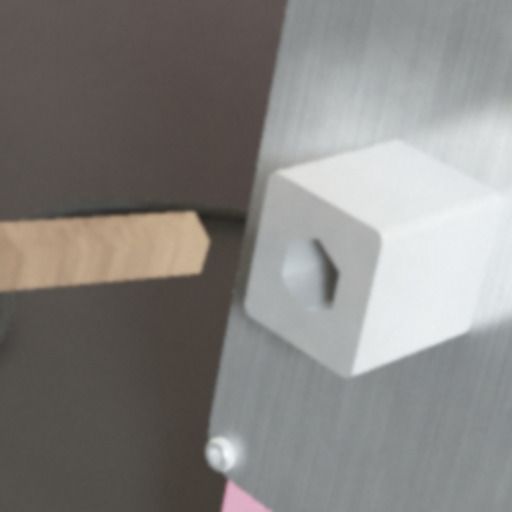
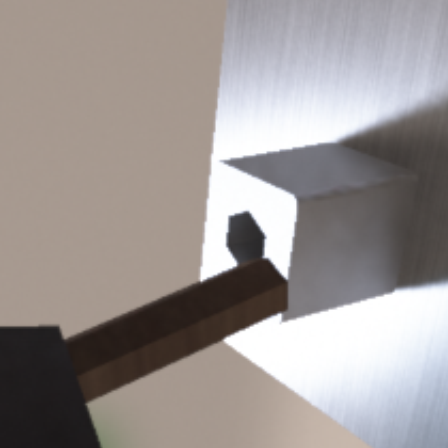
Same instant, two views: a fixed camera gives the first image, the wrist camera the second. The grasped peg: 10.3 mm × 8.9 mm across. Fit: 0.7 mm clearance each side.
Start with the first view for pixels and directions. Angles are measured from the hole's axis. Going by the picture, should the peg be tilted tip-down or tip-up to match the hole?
tip-up
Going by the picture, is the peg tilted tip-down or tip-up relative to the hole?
tip-down
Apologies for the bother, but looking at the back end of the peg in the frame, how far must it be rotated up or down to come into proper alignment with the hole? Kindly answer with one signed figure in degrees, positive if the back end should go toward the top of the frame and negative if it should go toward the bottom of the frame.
-8°
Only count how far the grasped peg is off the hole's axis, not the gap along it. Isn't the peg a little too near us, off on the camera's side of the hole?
No
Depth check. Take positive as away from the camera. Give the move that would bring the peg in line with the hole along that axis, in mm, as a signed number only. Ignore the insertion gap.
-13.9
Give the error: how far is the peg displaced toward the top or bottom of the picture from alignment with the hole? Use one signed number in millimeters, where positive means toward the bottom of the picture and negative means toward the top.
-9.6 mm
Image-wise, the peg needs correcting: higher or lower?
Lower
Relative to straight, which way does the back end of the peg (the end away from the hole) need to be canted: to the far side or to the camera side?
Far side
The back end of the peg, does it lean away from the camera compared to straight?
No
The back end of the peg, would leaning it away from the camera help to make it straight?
Yes
